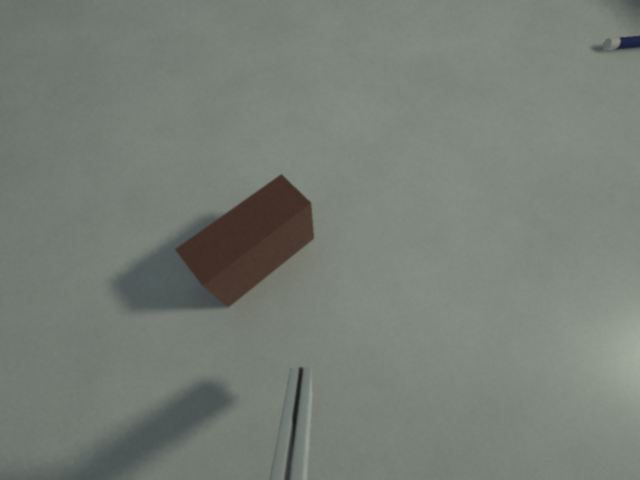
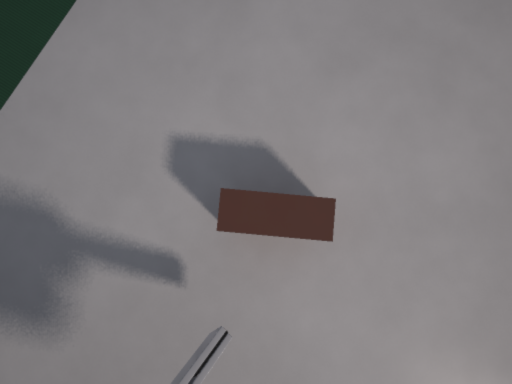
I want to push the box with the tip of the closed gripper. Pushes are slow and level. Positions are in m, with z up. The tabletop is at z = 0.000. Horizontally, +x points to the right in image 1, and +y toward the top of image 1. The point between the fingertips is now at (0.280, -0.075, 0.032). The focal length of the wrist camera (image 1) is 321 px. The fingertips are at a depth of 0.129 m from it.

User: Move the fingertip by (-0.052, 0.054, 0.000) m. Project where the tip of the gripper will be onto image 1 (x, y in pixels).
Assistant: (195, 257)

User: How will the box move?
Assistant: It slides, and turns clockwise by about 30° (seen from above).
